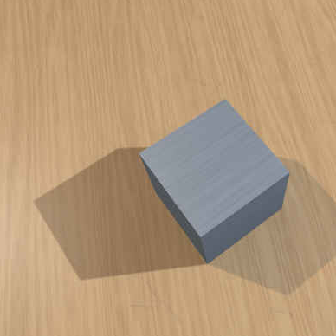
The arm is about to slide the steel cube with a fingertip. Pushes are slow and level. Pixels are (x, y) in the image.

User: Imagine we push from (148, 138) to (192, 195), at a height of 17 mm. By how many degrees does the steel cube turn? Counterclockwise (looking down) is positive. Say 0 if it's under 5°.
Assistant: 22
